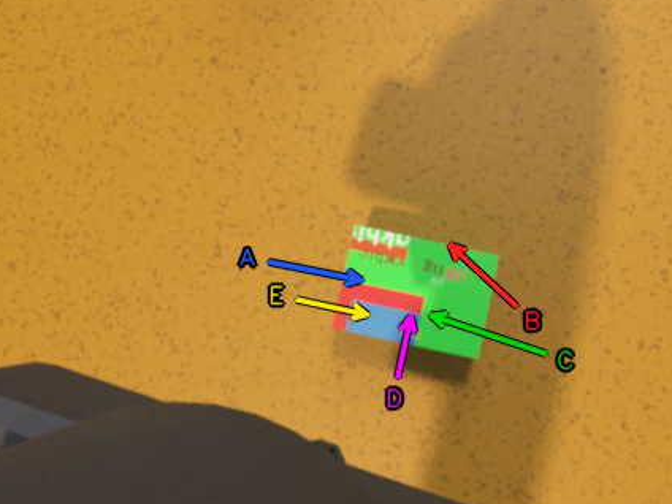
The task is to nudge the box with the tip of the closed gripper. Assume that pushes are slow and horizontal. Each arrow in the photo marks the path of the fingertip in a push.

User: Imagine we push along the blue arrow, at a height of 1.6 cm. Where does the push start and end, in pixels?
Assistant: From [269, 262] to [360, 280]

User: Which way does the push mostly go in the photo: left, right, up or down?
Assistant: right

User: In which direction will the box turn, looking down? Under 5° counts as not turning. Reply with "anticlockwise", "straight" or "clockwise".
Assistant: straight
